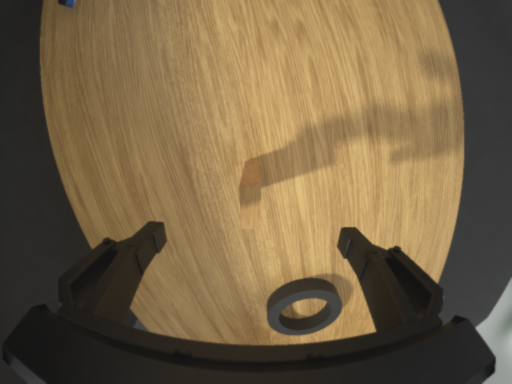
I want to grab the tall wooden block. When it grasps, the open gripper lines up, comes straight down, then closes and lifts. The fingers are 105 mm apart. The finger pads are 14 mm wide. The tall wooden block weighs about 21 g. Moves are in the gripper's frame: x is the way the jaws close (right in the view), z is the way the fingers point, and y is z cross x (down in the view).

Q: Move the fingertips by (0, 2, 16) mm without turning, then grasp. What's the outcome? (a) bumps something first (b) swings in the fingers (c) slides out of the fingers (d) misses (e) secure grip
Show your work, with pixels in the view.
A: Open fingertips: (174, 222) and (330, 226)
Their height above the table: 89 mm
Way in: clear.
Between the pads: nothing. They close 4 mm short of it.
Answer: d

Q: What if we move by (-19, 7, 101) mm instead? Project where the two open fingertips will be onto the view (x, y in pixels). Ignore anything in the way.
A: (185, 188) and (285, 191)

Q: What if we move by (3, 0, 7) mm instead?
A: (174, 226) and (339, 231)
